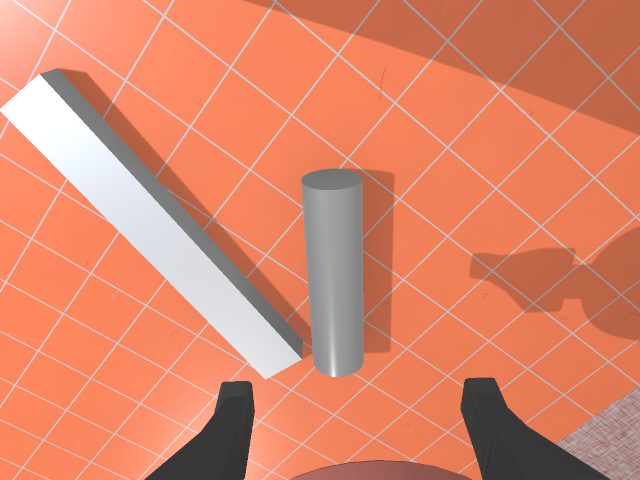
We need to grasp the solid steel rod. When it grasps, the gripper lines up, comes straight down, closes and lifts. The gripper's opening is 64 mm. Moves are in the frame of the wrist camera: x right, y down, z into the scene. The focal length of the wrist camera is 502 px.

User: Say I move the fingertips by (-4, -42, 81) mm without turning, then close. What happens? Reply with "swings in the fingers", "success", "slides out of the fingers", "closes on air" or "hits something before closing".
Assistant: closes on air

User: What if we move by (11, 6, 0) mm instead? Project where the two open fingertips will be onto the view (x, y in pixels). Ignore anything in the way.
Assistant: (288, 415) and (496, 412)

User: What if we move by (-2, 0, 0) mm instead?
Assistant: (247, 397) and (456, 394)

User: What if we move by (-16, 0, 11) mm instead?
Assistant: (210, 386) and (404, 383)

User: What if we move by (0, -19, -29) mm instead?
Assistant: (238, 358) and (495, 354)

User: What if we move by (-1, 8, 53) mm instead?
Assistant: (268, 376) and (423, 374)

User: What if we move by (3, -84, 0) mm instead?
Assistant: (262, 123) and (470, 119)
